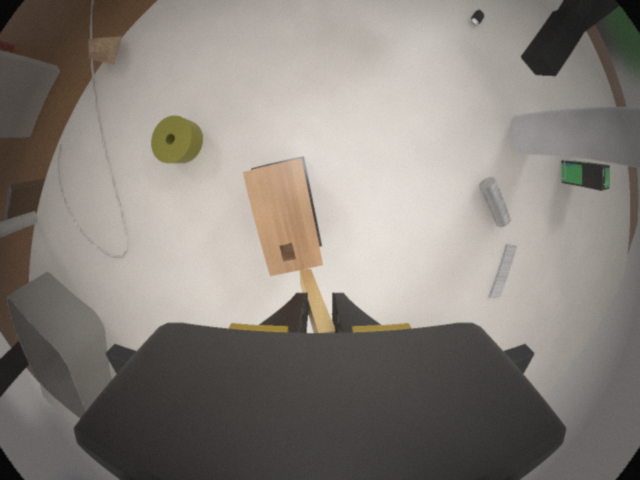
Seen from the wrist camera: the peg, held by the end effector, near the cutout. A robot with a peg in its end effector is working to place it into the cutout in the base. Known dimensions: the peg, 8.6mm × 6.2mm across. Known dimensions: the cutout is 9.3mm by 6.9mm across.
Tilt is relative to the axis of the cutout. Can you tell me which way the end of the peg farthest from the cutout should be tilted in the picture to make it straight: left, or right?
Left
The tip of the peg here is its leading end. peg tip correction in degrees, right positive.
6
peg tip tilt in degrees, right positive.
-6
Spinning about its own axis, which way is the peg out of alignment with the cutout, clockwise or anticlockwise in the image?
It's out clockwise.
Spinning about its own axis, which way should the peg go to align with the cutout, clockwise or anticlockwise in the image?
It should go anticlockwise.
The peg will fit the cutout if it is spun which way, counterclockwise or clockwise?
counterclockwise
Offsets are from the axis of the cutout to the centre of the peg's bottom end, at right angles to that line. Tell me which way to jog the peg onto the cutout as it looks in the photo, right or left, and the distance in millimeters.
Left, 9.5 millimeters
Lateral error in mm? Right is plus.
9.5 mm
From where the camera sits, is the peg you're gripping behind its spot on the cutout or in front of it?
Behind
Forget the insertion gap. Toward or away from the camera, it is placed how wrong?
Too far away from the camera
